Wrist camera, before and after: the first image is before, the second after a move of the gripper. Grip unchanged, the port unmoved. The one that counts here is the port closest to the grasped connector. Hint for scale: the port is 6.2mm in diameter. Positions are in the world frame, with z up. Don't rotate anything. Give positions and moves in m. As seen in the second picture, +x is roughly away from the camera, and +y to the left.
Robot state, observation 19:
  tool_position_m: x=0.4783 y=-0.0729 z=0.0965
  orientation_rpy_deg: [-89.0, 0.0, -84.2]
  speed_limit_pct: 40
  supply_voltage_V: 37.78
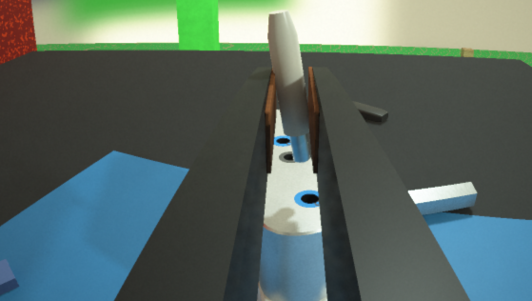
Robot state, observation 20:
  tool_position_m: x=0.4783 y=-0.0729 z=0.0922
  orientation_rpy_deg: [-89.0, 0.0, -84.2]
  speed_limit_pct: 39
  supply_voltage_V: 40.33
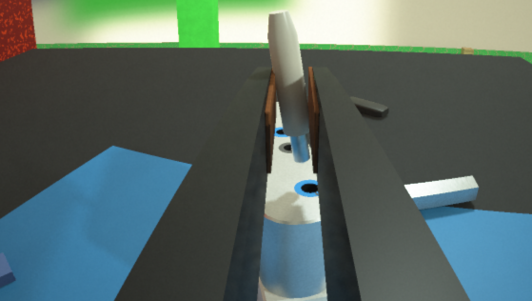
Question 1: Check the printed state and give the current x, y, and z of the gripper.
x=0.4783 y=-0.0729 z=0.0922
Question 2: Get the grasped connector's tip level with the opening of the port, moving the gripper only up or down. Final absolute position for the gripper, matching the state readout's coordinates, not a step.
x=0.4783 y=-0.0729 z=0.0827
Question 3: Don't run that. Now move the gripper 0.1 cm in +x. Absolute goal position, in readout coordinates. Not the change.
x=0.4793 y=-0.0729 z=0.0922
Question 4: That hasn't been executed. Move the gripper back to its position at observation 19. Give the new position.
x=0.4783 y=-0.0729 z=0.0965
